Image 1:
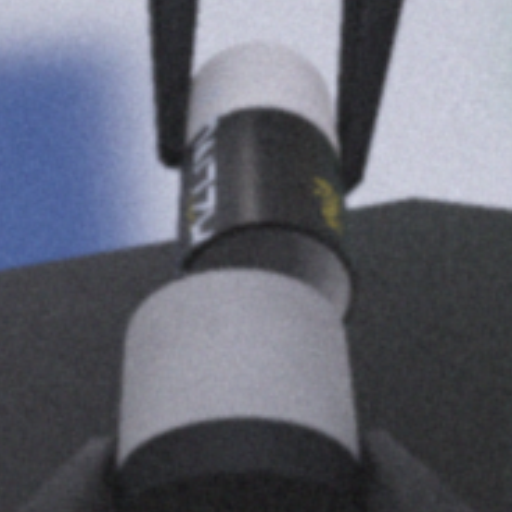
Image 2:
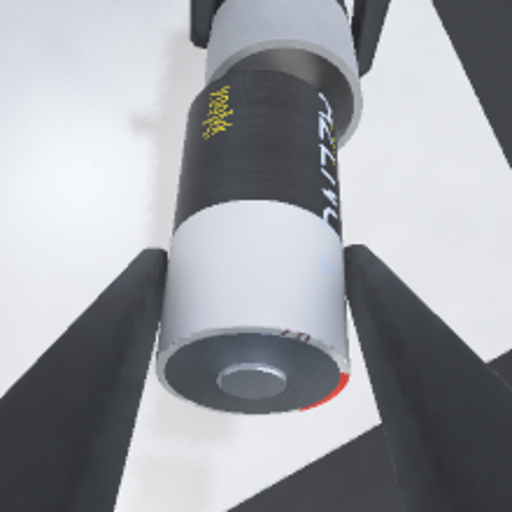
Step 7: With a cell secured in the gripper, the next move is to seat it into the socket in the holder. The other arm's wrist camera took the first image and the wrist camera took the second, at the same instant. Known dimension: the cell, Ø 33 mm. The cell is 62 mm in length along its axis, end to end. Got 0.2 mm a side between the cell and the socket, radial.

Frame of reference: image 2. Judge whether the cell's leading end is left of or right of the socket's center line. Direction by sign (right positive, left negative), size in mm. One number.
-5.0

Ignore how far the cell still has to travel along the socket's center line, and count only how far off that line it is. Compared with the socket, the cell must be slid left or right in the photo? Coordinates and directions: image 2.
Right

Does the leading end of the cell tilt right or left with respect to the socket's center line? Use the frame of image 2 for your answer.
Right

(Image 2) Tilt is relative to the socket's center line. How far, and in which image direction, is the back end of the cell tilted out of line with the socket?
2° to the left

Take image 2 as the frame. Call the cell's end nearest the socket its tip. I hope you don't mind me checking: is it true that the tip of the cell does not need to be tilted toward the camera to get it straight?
Yes

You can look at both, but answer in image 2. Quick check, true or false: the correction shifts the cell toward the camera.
False

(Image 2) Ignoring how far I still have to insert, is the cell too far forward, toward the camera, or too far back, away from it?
It's too far forward.

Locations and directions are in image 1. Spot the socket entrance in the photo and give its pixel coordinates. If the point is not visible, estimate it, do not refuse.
[235, 346]

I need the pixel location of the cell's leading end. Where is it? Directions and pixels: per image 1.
[266, 297]

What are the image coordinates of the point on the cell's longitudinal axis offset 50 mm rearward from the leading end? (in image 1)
[258, 141]

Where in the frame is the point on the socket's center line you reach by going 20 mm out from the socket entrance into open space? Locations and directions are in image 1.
[233, 263]

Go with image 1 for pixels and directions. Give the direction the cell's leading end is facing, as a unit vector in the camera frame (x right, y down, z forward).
[0.02, 0.78, -0.62]

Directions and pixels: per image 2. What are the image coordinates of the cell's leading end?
[261, 127]

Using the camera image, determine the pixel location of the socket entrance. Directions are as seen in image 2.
[282, 110]

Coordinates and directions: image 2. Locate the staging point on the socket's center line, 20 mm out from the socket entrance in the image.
[285, 166]

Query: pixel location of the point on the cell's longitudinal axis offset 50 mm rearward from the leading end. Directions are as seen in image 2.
[254, 321]

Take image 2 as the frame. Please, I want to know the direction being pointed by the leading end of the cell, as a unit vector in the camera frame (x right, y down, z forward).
[0.01, -0.79, 0.61]

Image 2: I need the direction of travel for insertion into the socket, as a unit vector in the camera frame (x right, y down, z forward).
[-0.02, -0.73, 0.68]

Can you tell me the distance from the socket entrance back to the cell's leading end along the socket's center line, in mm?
10.1 mm

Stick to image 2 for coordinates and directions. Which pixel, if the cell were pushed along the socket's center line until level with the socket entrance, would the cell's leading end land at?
[261, 100]

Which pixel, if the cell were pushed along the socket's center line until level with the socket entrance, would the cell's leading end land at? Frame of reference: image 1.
[268, 341]
